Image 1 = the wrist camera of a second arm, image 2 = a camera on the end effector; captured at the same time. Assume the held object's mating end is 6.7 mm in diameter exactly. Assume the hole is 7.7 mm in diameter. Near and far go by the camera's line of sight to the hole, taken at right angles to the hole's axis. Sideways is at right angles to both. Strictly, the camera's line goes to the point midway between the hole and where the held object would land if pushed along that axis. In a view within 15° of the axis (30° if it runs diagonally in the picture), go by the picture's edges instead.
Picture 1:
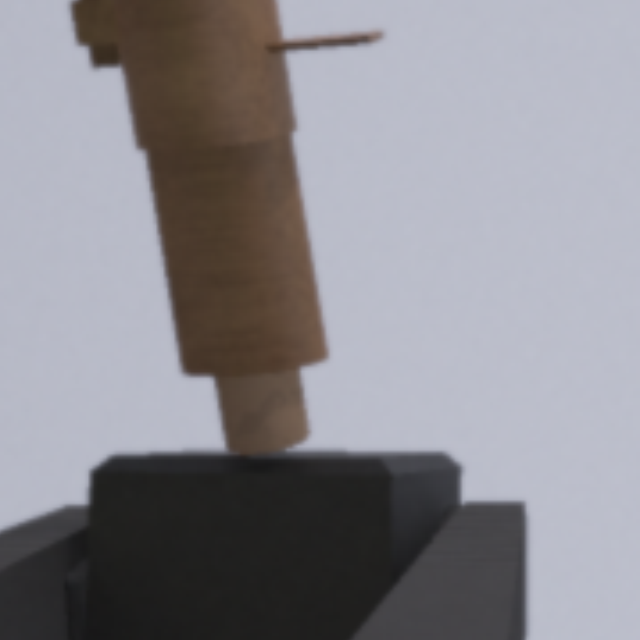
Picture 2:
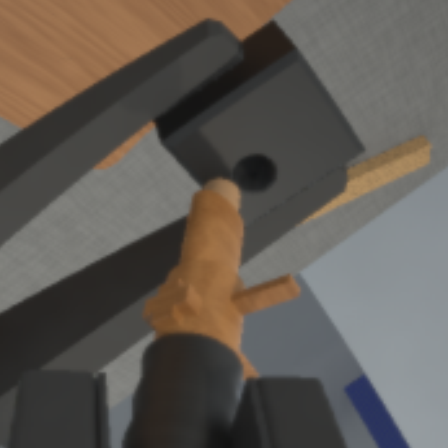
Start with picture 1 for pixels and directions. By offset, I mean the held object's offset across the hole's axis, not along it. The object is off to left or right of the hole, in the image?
Left
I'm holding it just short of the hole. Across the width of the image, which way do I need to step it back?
To the right.
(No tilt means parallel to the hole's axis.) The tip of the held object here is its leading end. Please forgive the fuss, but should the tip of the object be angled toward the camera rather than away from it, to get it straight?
Yes
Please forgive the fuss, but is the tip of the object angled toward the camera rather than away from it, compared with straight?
No
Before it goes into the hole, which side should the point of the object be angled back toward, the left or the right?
It should be angled back toward the left.
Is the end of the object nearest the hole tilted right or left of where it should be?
right
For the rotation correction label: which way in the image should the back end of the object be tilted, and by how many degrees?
Right, 10°
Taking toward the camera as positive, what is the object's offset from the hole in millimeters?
6 mm
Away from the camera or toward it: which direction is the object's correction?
Away from the camera.
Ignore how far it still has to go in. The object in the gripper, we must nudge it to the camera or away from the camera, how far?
Away from the camera, 6 mm.
